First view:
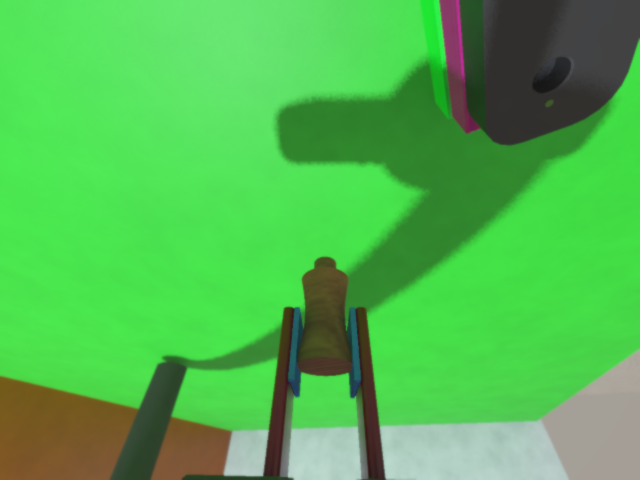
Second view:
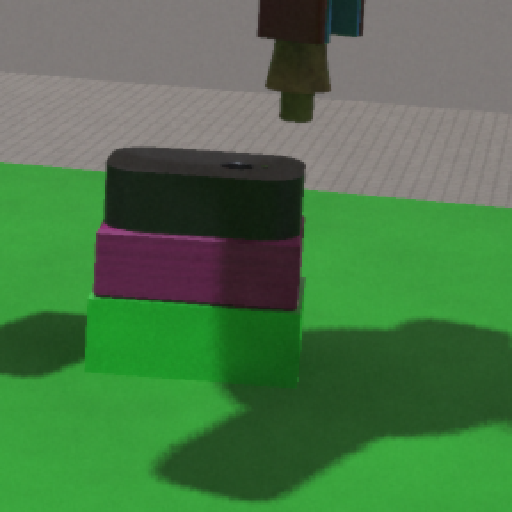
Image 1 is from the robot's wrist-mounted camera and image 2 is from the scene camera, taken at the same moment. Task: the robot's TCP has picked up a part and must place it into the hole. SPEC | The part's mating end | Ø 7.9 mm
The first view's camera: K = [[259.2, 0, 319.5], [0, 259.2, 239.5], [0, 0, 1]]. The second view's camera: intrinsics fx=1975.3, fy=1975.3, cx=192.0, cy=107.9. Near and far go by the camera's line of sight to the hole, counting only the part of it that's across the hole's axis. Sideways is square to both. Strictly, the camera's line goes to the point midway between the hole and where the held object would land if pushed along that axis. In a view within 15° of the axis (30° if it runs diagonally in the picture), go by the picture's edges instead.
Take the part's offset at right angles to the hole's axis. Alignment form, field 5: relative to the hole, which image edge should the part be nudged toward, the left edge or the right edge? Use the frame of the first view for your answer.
Right edge

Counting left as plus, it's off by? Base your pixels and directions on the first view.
80.1 mm

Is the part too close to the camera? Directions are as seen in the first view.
No.

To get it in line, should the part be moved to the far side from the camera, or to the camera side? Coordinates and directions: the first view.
To the camera side, 6.0 mm.

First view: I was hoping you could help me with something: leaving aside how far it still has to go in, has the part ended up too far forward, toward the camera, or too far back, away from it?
back
